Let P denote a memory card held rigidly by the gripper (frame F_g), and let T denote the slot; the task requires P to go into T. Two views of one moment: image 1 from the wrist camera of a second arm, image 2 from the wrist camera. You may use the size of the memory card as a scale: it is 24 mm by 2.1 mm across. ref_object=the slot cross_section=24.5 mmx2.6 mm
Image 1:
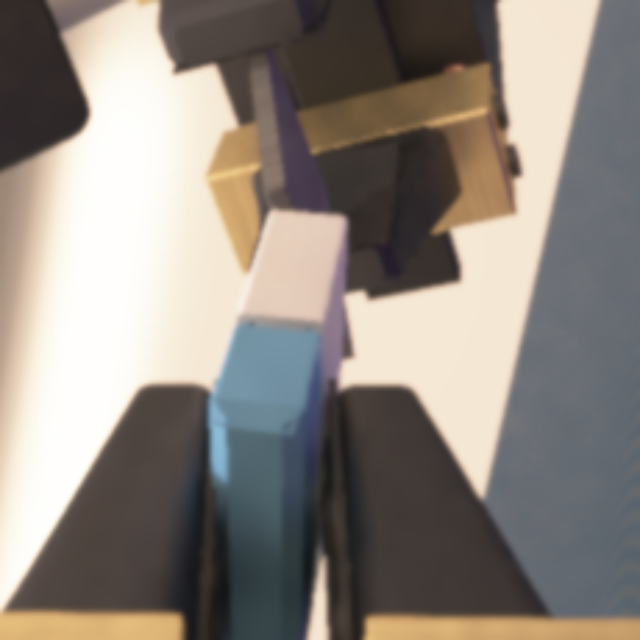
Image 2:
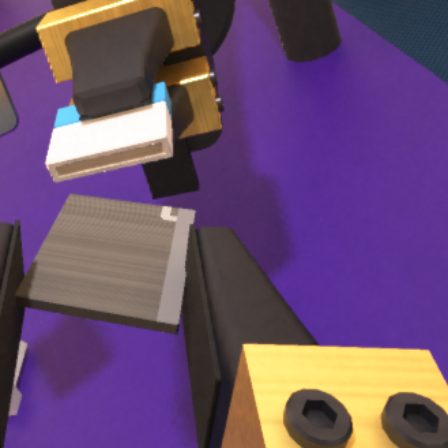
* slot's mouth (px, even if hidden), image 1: [306, 351]
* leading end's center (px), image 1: [312, 280]
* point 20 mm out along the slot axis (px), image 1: [336, 223]
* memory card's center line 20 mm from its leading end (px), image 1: [295, 167]
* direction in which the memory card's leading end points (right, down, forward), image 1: [0.05, 0.62, -0.78]
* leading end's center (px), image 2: [131, 206]
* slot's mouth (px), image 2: [107, 160]
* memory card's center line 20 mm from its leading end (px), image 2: [110, 266]
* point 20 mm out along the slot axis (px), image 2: [101, 223]
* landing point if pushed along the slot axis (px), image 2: [133, 146]
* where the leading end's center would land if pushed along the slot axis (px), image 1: [281, 406]
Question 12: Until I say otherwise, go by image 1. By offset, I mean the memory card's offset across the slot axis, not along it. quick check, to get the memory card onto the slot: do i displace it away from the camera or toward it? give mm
toward the camera, 6.8 mm
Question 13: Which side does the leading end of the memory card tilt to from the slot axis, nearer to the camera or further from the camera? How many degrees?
further, 2°
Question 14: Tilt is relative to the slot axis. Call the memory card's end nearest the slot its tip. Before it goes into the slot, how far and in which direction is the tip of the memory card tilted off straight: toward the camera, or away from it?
2° away from the camera
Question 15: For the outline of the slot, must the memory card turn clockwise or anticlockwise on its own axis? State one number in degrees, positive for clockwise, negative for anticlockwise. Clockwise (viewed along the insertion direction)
-19
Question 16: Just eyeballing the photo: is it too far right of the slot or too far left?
It's too far left.
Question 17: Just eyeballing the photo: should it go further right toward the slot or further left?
It should go further right.
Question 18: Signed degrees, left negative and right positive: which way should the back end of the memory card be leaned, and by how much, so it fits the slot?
+14°
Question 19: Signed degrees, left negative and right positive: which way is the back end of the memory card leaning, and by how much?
-14°
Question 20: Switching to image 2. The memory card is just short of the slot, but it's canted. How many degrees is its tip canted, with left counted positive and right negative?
-9°
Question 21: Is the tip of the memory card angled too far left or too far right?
Too far right
